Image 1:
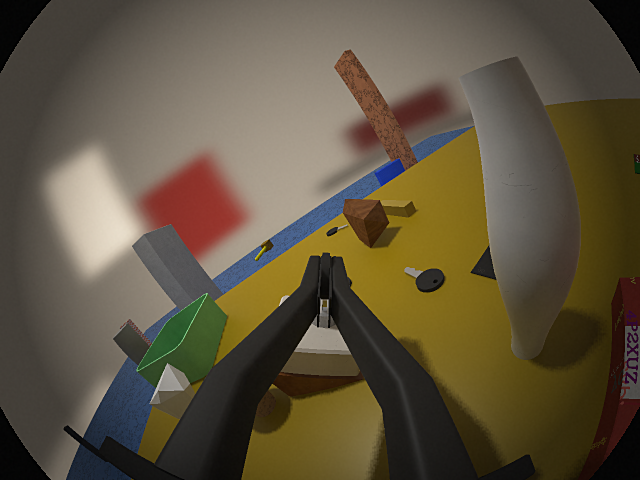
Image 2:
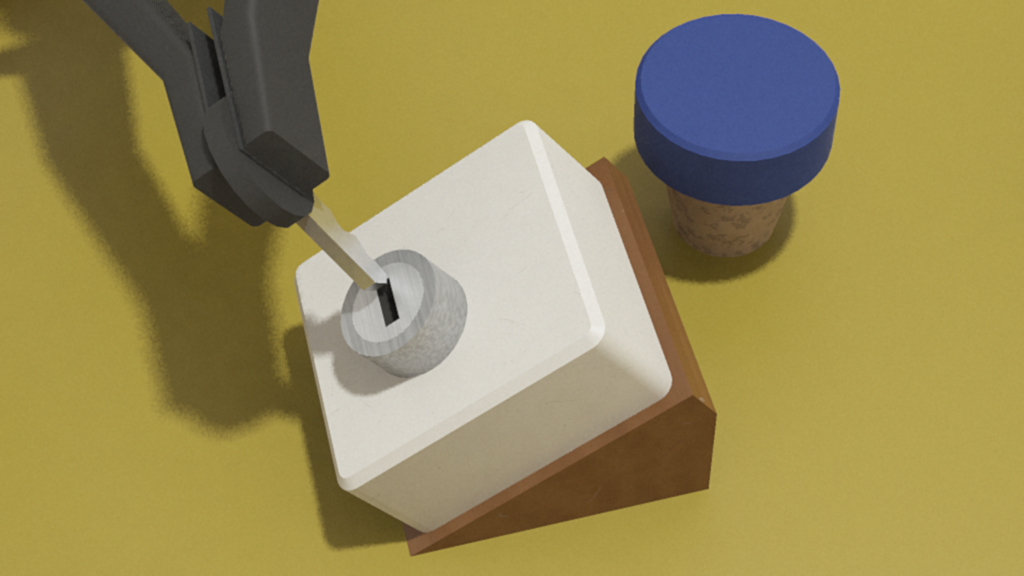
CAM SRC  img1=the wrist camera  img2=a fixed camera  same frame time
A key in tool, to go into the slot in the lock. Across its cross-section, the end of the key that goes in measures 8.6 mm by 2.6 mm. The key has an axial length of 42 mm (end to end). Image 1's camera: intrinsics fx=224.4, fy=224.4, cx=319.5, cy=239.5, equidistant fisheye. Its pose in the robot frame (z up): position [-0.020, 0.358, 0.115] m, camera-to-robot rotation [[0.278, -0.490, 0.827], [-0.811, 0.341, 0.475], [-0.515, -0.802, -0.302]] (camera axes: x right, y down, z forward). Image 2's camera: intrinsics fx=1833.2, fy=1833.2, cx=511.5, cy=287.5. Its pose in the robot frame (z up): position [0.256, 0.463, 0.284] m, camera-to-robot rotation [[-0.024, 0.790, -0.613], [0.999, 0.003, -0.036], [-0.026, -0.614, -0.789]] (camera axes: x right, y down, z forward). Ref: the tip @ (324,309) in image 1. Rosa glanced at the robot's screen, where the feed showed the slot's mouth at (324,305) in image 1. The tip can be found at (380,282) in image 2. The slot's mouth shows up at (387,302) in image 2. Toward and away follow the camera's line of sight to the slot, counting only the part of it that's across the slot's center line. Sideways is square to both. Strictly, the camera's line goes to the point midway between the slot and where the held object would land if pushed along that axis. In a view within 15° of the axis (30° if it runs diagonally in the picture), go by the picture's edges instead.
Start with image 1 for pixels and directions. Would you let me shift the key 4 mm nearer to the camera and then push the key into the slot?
No. That move goes the wrong way. Swing the key's tail end 17.9° further from the camera, pivoting on its tip. Shift the key 4 mm further from the camera. Then push it straight in.
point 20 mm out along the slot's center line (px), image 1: (325,278)
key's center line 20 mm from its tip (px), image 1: (325,289)
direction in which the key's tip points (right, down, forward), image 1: [0.00, 0.76, 0.65]
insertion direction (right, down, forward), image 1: [-0.02, 0.92, 0.38]
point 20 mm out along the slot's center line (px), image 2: (313,251)
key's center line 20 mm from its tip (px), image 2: (303,205)
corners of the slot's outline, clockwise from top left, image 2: (375,286), (389,277), (399,318), (385,327)
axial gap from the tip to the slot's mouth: 1 mm
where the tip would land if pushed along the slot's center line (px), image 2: (382,284)
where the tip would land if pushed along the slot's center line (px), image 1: (324,310)
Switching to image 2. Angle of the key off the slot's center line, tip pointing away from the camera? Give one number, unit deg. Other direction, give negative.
-15.4
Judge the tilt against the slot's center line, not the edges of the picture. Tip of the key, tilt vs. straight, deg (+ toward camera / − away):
15.4°
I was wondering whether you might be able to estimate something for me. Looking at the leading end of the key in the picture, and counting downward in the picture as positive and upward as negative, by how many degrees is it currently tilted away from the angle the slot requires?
+9.2°
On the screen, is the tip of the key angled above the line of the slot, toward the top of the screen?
No
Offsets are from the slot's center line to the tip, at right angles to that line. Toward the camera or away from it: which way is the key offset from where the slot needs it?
Away
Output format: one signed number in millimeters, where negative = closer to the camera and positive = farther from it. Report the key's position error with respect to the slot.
4
